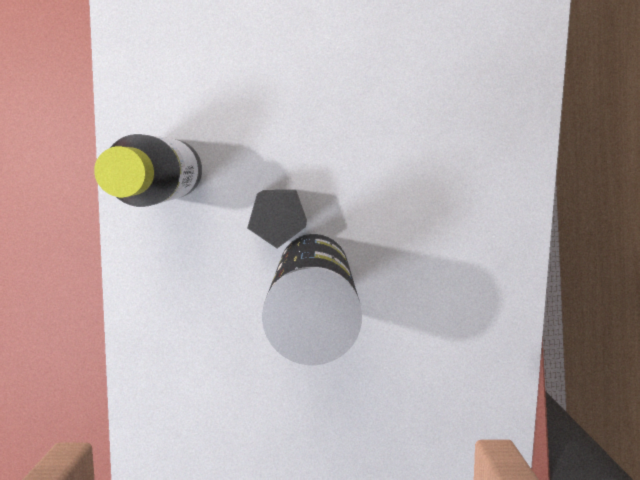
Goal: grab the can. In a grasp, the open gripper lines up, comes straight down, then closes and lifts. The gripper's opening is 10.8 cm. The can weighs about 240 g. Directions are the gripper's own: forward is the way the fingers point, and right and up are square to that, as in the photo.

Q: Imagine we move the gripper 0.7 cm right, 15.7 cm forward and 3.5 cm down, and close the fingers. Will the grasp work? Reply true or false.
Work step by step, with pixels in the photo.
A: Open fingertips: (221, 369) and (405, 367)
Their height above the table: 10.8 cm
Way in: clear.
Between the pads: nothing. They close 0.5 cm to the side of it.
Answer: false
